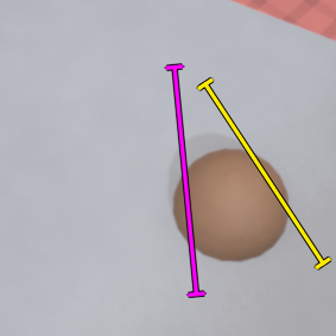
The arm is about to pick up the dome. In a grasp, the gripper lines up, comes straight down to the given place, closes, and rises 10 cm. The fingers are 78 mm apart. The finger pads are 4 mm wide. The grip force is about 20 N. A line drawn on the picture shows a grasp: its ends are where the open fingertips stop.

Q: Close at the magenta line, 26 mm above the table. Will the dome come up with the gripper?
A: No
